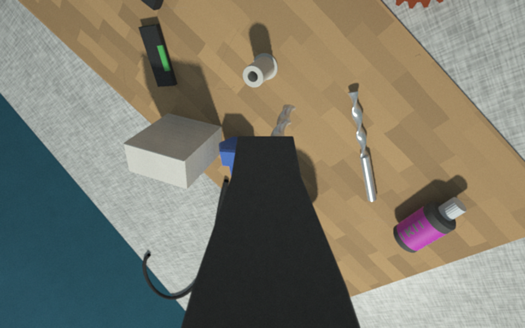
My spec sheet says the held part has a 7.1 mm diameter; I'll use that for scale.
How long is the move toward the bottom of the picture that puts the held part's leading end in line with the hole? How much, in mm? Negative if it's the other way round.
-0.6

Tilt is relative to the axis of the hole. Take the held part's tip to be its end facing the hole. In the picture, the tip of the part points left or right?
left

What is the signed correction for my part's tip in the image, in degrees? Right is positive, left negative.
9°
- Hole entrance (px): [252, 76]
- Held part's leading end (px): [289, 107]
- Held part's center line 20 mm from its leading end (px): [283, 123]
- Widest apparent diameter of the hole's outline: 12 px
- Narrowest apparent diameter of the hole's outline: 10 px
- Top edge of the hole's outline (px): [252, 71]
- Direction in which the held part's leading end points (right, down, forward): [0.21, -0.52, 0.83]
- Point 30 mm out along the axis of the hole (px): [233, 92]
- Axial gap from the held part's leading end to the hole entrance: 38.3 mm
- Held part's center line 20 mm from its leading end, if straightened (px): [277, 122]
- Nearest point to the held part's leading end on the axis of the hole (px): [226, 97]
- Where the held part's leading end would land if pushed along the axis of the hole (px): [307, 84]
